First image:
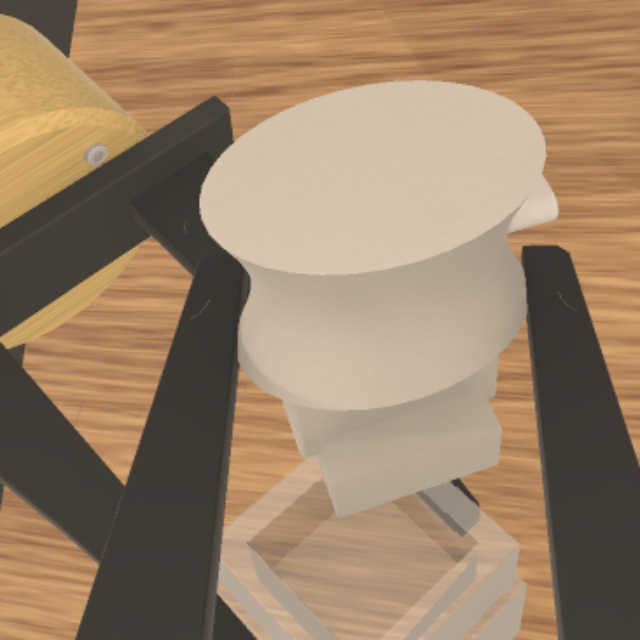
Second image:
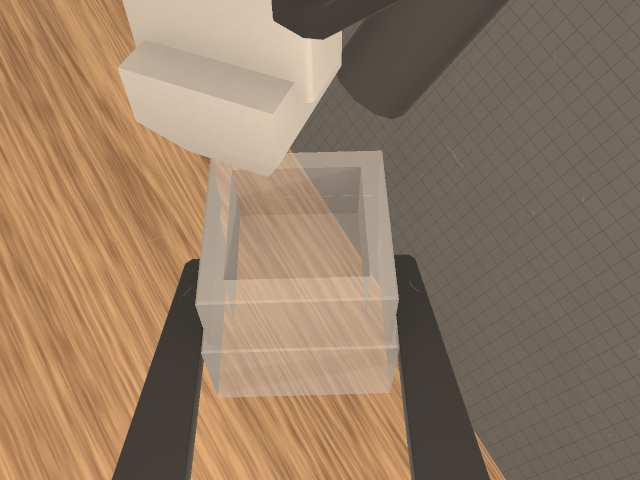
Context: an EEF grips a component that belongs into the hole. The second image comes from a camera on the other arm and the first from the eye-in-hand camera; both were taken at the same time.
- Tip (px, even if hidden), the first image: (392, 450)
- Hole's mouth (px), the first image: (362, 542)
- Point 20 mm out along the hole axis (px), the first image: (355, 484)
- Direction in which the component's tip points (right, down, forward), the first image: [0.03, 0.65, 0.76]
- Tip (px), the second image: (248, 133)
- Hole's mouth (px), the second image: (296, 219)
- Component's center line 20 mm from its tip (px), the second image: (232, 26)
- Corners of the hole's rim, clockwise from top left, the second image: (231, 170), (360, 166), (370, 276), (223, 280)
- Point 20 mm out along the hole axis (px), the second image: (291, 145)
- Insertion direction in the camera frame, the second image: [0.01, 0.58, 0.81]
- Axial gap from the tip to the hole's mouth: 22.1 mm
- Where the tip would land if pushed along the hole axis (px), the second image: (260, 217)
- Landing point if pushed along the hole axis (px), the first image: (397, 517)
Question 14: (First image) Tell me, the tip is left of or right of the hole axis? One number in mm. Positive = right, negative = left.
5.9
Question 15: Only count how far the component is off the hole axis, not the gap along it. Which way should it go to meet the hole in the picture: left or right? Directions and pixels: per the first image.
Left
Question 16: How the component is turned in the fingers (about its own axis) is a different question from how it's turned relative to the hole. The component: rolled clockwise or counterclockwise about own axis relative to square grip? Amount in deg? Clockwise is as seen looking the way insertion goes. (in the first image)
Counterclockwise, 19°
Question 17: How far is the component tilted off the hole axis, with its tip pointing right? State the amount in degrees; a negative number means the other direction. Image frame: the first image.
0
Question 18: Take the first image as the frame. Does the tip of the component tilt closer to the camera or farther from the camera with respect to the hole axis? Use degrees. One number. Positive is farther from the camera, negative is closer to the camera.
0
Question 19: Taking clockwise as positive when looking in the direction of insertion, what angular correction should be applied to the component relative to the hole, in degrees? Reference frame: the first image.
-25°
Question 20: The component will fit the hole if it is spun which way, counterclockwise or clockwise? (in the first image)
counterclockwise
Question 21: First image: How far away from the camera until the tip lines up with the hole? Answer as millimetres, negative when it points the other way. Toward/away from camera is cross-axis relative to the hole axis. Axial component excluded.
-3.7
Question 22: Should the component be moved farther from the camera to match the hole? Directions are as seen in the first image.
No
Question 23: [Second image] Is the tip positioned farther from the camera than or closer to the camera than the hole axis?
Farther
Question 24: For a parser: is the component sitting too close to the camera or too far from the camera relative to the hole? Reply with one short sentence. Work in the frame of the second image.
It is too far from the camera.
